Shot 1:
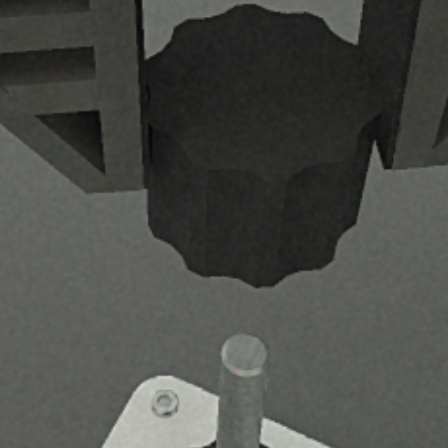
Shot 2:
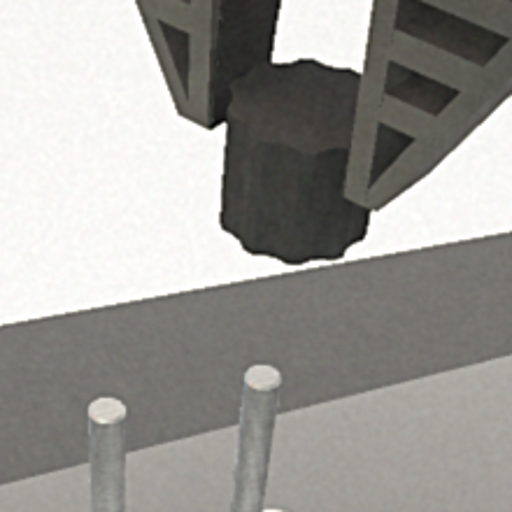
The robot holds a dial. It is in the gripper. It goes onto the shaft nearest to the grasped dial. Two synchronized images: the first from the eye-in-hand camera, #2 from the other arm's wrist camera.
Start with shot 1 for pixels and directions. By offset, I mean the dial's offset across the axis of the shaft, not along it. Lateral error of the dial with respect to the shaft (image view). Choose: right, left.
Left

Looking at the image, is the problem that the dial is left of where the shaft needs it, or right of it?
It's left of it.

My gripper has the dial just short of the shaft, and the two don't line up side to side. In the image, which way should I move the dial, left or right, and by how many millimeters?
Right, 1 mm

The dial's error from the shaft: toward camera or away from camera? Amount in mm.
Away from camera, 3 mm.
